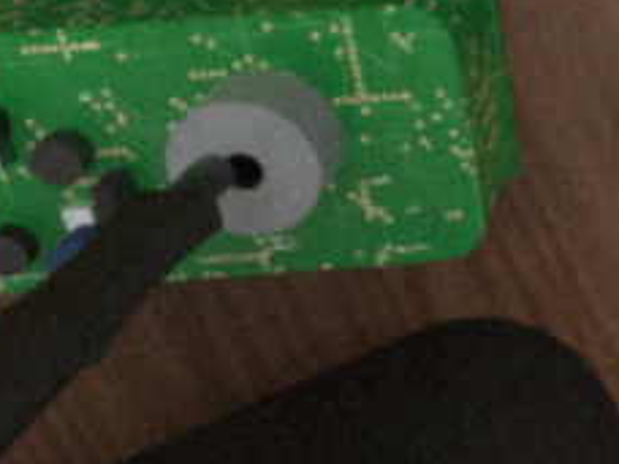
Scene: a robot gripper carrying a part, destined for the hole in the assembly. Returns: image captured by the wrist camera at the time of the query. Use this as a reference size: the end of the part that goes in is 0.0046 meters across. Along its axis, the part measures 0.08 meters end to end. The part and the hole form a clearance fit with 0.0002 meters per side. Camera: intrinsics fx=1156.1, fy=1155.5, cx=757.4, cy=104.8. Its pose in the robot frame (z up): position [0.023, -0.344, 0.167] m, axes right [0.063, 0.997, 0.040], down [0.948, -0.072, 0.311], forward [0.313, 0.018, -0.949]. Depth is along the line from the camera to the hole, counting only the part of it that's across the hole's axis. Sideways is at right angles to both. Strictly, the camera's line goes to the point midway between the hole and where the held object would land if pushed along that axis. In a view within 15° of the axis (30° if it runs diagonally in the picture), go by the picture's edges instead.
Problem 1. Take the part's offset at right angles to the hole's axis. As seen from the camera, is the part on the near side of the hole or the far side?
near
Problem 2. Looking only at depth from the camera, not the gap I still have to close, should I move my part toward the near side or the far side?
Toward the far side.
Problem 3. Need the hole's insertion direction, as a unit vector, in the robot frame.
[-0.10, 0.00, -0.99]
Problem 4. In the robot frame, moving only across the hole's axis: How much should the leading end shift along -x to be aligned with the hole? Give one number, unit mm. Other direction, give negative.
-3.8
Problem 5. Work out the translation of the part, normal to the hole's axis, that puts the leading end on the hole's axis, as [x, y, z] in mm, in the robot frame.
[3.8, -0.5, -0.4]
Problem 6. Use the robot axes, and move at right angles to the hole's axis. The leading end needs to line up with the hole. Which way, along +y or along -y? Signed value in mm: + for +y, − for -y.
-0.5
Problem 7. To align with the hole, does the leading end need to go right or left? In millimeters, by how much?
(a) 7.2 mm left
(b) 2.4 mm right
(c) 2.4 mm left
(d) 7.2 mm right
b
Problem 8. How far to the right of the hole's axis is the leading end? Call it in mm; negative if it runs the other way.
-2.4
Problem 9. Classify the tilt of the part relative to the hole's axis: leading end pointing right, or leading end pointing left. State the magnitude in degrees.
3° right
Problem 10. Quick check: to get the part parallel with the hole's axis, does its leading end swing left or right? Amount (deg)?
3° left
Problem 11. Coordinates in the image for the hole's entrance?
(242, 171)
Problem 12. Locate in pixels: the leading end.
(214, 171)
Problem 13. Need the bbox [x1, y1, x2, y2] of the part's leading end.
[193, 153, 235, 190]
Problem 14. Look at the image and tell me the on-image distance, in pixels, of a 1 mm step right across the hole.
8.9
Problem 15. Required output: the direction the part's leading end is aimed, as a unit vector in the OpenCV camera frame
[0.00, -0.38, 0.93]
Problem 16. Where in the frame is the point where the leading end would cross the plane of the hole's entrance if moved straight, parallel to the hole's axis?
(238, 142)
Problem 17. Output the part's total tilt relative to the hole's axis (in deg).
3
